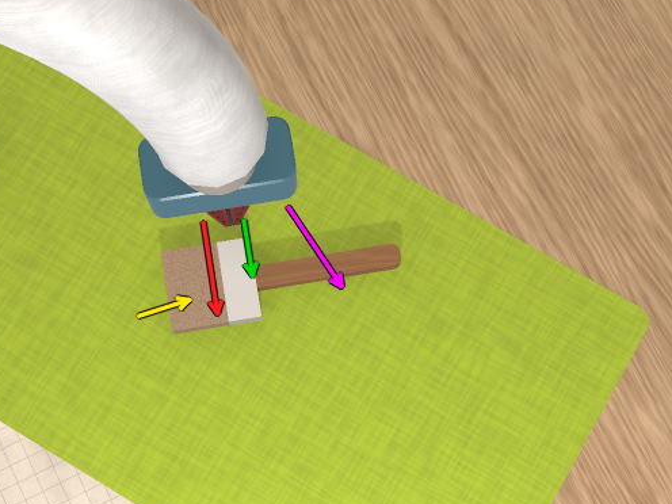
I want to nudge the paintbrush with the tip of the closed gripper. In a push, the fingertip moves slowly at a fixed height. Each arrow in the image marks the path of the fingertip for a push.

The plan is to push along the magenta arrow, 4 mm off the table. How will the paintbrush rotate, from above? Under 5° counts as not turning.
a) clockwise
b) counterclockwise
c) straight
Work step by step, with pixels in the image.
The push goes from (288, 207) to (341, 286).
In the image, it goes mostly down.
The center of mass is at (251, 279).
The push's line passes right of the center of mass.
Pushing down, right of the center of mass, turns it clockwise.
Answer: a
